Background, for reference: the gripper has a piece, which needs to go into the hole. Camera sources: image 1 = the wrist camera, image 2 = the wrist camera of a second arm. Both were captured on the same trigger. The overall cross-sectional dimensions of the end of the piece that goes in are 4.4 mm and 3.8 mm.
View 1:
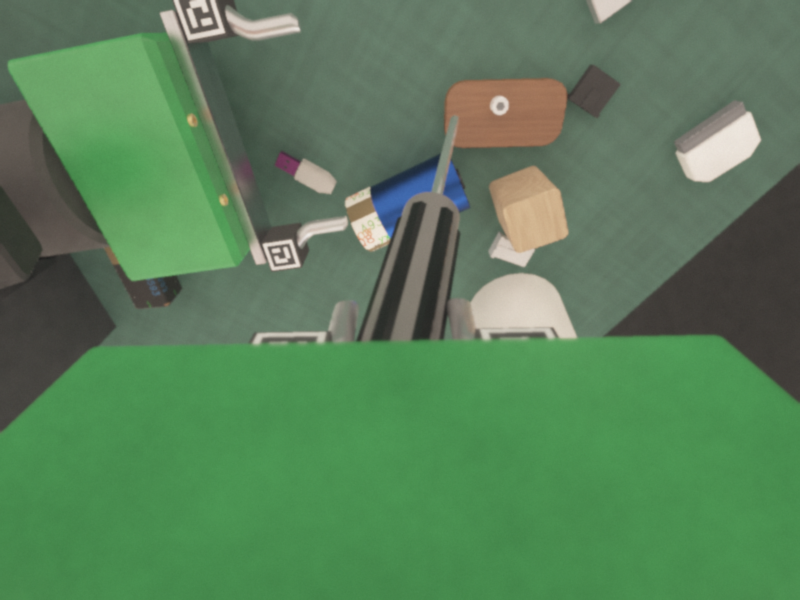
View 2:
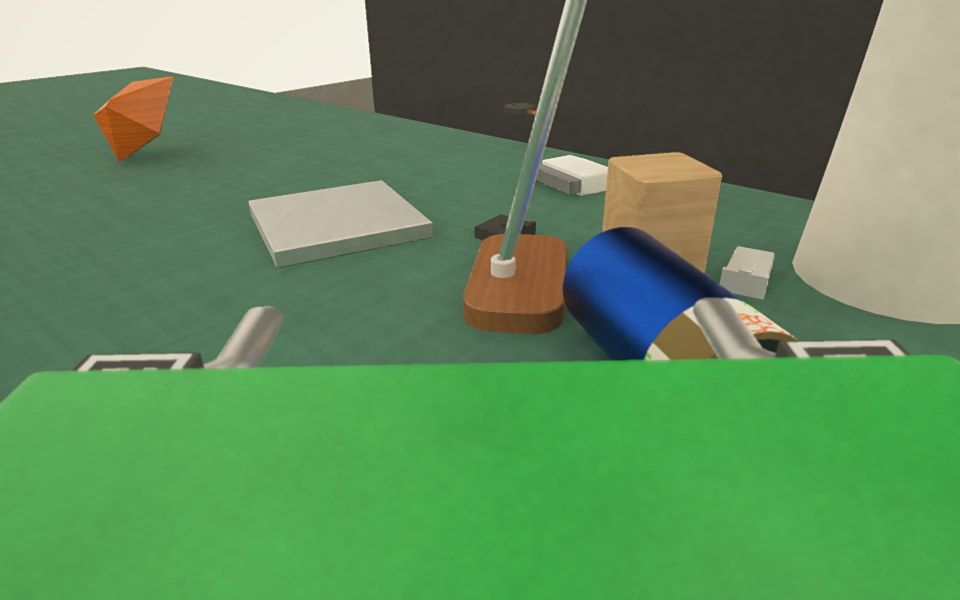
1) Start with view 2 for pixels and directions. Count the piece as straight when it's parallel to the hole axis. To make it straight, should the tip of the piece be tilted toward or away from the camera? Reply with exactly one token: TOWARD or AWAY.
TOWARD

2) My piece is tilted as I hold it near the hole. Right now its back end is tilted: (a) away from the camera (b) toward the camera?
b

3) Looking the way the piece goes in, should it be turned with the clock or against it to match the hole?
Against it

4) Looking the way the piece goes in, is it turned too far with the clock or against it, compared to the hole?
With it

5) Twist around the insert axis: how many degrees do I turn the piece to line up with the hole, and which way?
18°, counterclockwise

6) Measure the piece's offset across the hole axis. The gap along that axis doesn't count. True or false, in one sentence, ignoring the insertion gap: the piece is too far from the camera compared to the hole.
False, it is not too far from the camera.

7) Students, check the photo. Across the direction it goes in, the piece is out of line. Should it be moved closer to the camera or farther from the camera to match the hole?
Farther

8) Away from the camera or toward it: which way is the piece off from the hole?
toward

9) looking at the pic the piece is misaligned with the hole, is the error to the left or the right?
to the right

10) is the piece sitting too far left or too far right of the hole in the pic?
too far right

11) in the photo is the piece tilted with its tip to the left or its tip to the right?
left

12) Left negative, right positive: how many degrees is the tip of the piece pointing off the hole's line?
-12°

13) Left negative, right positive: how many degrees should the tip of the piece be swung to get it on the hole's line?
12°
